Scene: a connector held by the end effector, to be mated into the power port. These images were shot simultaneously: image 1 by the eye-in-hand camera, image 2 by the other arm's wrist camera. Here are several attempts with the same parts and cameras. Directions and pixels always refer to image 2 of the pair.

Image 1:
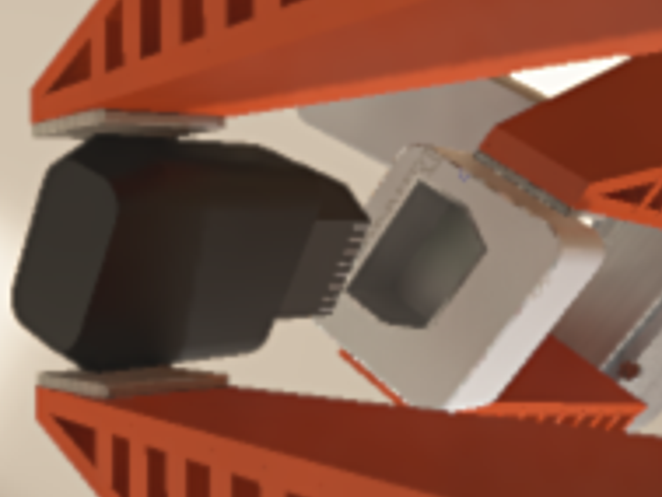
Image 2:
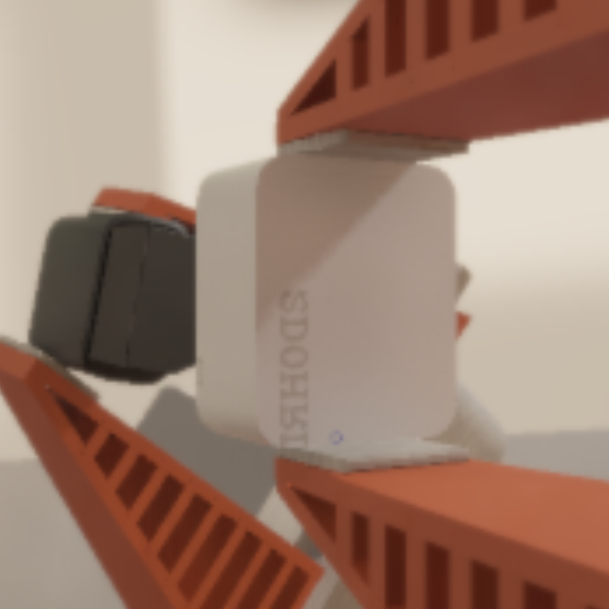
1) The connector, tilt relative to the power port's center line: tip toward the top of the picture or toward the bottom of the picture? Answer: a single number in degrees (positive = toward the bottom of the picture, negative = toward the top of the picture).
2.8
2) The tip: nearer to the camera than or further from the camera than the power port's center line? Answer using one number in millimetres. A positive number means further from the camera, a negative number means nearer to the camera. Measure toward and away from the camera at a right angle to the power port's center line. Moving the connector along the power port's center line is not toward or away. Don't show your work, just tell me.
-4.7
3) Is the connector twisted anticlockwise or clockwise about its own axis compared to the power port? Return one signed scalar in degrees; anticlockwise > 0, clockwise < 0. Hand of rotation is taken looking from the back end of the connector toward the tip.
9.8
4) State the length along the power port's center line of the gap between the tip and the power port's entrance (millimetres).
22.3

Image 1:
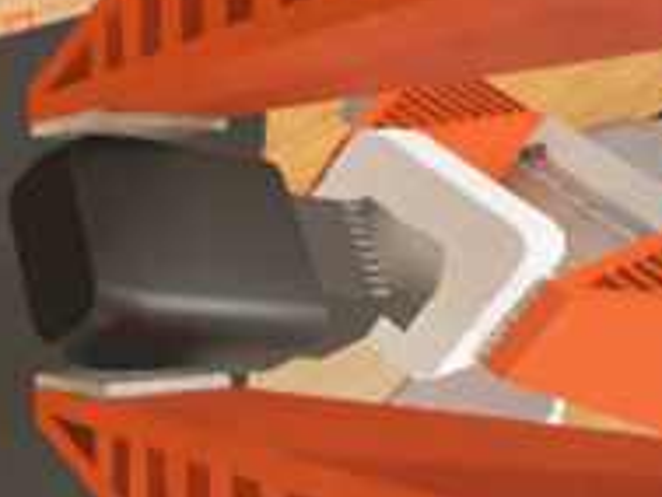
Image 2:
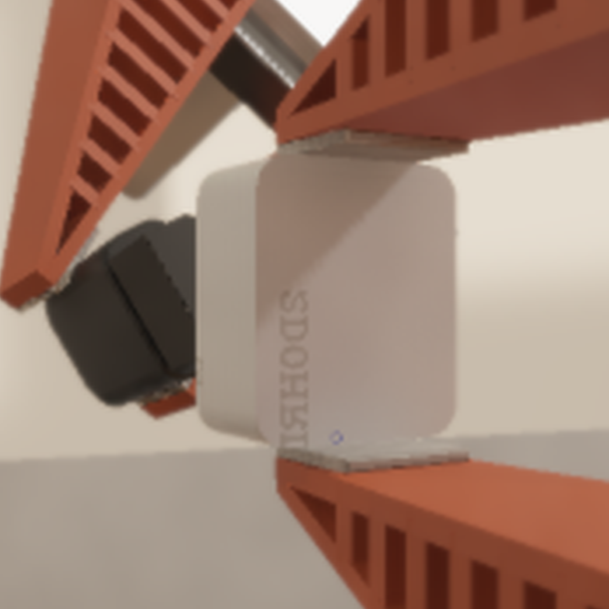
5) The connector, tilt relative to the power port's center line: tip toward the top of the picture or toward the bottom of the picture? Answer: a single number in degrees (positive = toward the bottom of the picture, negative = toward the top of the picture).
-14.2
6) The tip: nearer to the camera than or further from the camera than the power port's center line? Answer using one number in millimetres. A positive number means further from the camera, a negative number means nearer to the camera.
4.1
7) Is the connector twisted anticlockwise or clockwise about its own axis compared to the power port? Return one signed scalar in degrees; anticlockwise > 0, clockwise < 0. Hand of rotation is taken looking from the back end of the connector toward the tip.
-27.1
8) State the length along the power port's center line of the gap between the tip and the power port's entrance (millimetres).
28.5

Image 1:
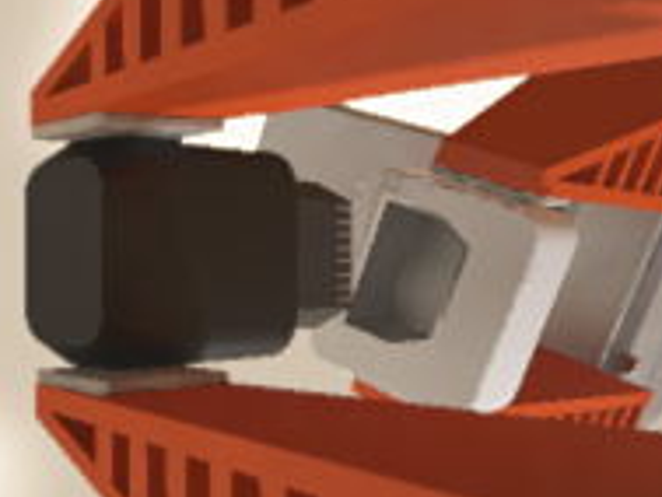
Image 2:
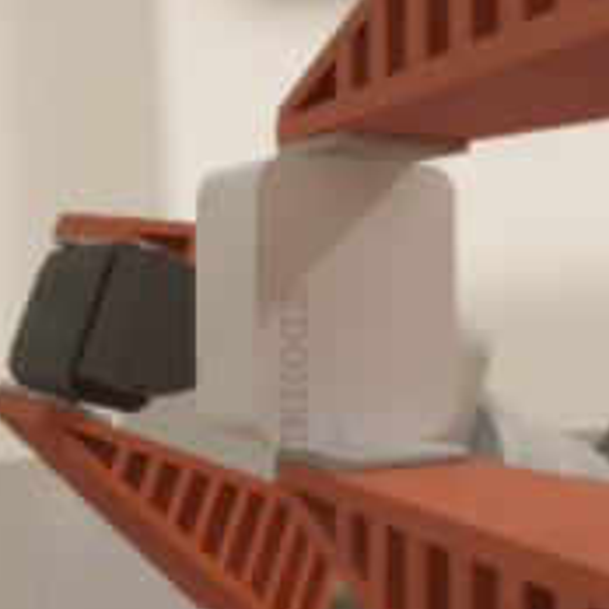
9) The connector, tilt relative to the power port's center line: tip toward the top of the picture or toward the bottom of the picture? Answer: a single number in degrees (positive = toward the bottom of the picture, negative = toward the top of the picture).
0.0
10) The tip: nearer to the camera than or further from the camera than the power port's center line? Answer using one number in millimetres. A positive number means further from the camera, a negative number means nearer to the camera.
-3.7
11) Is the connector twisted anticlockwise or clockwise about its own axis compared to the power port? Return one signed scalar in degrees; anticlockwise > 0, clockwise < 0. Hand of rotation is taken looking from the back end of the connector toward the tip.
21.1
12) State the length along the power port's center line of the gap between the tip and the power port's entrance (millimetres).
25.4

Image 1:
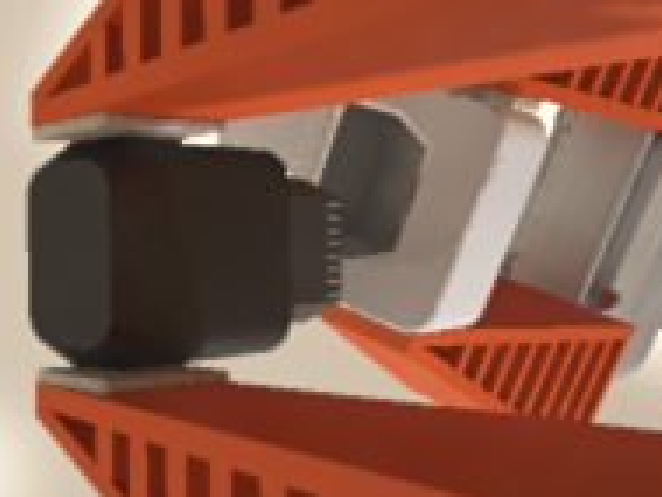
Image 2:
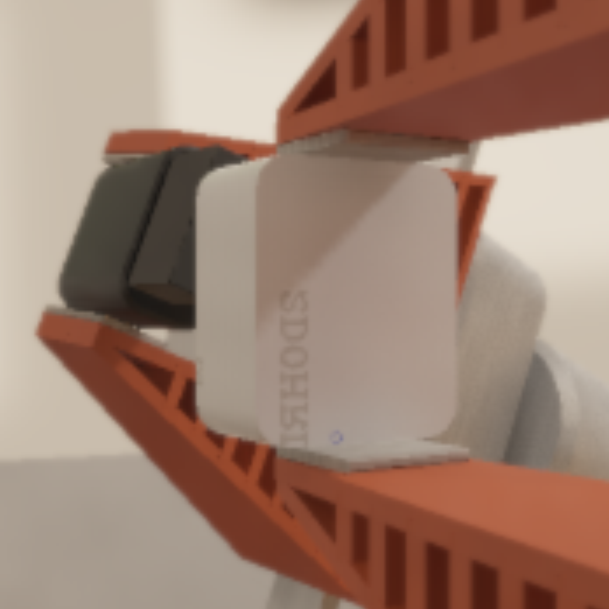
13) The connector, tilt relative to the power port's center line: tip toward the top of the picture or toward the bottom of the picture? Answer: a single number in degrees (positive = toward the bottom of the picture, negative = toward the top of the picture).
0.0
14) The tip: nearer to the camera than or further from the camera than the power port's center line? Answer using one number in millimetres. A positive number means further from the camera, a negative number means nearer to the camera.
-0.9
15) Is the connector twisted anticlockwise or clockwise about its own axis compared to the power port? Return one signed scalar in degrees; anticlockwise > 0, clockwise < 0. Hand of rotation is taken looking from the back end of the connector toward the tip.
21.2
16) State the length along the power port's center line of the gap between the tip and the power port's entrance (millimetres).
10.1
